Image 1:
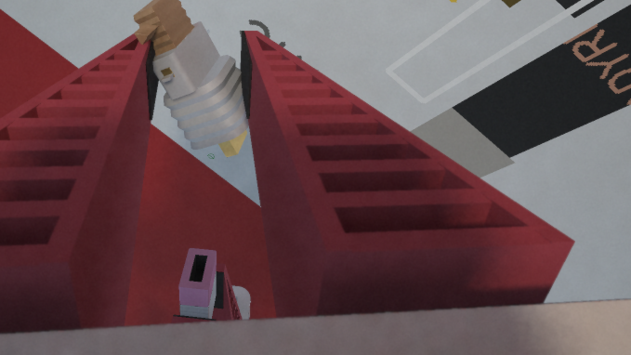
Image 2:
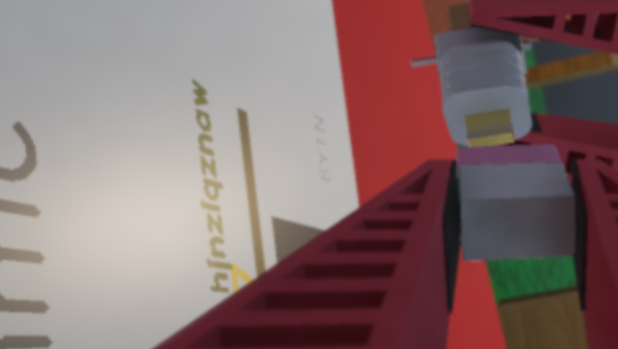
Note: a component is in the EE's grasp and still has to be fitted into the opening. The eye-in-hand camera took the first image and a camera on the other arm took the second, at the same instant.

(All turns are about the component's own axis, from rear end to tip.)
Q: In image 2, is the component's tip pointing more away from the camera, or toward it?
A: toward
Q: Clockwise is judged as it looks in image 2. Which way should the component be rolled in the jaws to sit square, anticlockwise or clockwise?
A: clockwise
